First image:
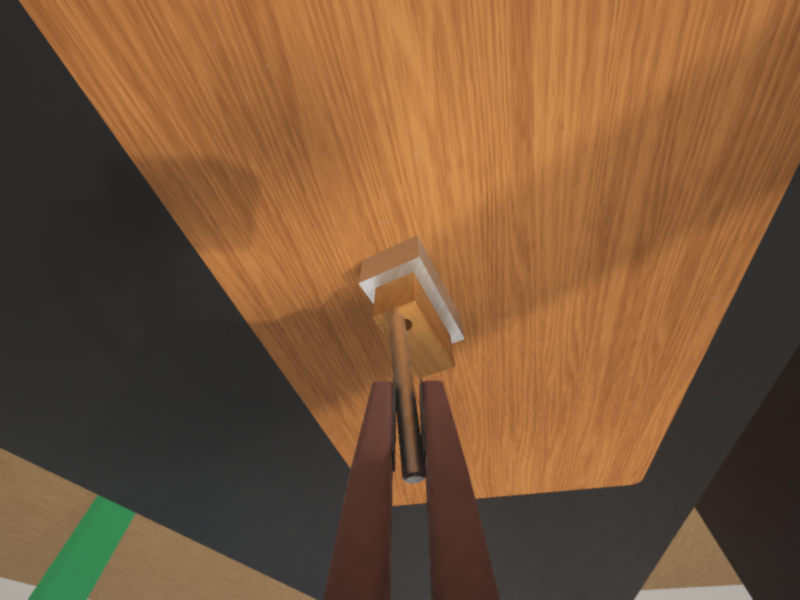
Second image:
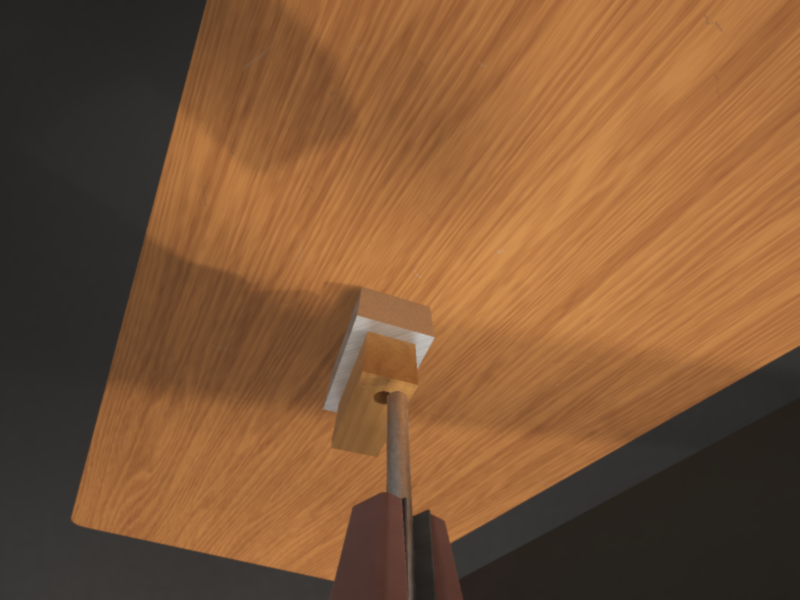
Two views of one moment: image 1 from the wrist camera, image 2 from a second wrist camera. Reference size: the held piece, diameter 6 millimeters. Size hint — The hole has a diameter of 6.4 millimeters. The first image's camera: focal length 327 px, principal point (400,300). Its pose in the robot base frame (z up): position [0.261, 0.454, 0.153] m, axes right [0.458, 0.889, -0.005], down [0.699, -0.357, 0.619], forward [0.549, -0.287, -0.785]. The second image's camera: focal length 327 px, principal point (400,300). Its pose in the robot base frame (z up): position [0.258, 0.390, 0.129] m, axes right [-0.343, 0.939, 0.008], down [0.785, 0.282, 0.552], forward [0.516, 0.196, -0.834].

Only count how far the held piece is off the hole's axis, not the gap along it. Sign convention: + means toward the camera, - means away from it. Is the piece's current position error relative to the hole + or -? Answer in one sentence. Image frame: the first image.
The error is +.
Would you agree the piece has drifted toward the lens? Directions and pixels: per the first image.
Yes
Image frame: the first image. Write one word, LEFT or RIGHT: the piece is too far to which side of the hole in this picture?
LEFT
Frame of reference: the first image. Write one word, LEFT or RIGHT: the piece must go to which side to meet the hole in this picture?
RIGHT
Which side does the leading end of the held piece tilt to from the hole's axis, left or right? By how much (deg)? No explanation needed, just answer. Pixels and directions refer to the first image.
Left, 5 deg
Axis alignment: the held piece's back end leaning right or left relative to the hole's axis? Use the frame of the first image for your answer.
Right
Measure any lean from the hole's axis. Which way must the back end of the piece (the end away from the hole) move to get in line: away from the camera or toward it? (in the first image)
Toward it
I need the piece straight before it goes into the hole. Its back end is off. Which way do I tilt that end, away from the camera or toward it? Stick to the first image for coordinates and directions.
Toward the camera.
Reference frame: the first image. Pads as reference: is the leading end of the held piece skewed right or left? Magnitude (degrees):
Left, 5 deg
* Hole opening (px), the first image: (404,325)
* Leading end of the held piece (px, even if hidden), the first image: (396,318)
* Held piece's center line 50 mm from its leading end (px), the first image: (412,458)
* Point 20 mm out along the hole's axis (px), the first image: (404,364)
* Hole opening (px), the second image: (383,398)
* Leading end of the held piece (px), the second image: (397,395)
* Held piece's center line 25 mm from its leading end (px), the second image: (398,486)
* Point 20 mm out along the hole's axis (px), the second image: (381,457)
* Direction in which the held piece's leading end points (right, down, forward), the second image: [-0.02, -0.64, 0.76]
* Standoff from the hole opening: 5.8 mm
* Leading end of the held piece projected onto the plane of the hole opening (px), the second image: (397,380)
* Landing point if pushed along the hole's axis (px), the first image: (396,307)
